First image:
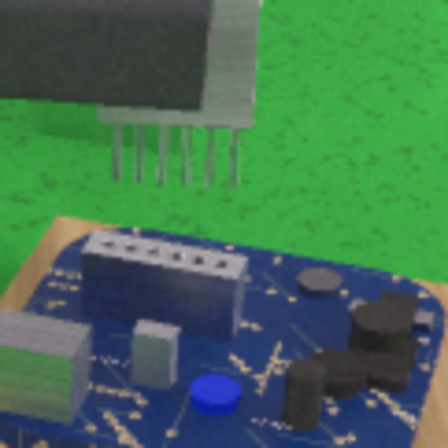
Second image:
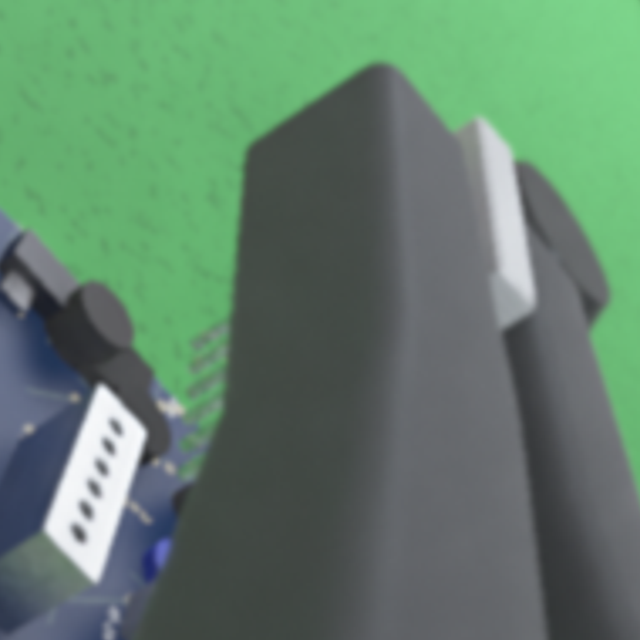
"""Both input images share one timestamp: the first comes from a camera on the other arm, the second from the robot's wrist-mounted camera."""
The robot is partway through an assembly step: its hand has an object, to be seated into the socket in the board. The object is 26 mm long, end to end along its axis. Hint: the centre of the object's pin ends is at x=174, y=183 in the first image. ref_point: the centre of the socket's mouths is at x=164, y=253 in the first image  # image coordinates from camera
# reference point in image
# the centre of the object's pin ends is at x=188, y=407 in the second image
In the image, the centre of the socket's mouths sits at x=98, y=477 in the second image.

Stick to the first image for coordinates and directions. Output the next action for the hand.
Roll the object 11 degrees clockwise, as seen from its rear end. Move the object 1 mm left and 1 mm to the near side. Then slide it straight in.
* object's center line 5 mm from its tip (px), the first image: x=175, y=140
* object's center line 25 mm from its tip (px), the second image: x=500, y=209
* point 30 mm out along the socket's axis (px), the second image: x=463, y=248
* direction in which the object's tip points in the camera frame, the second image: [-0.80, 0.47, 0.37]
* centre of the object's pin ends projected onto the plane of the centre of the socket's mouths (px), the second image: x=93, y=467
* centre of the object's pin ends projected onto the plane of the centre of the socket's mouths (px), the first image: x=170, y=251
